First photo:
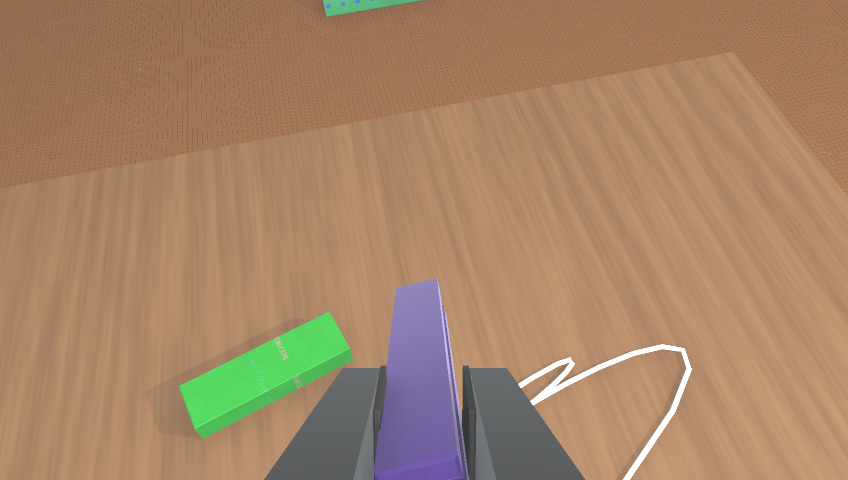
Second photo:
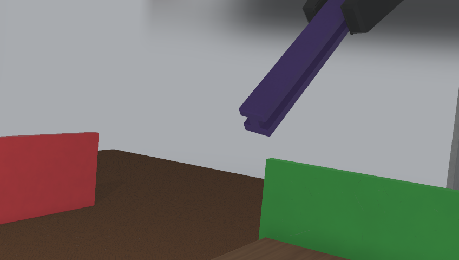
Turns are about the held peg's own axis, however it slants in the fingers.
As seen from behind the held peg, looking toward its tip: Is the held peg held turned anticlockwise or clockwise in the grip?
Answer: Anticlockwise

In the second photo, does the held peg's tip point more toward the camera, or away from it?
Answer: Toward

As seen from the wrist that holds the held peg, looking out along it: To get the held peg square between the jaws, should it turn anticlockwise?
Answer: No

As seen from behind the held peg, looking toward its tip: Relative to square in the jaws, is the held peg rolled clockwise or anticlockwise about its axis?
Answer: Anticlockwise

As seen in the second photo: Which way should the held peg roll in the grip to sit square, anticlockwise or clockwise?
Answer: Anticlockwise
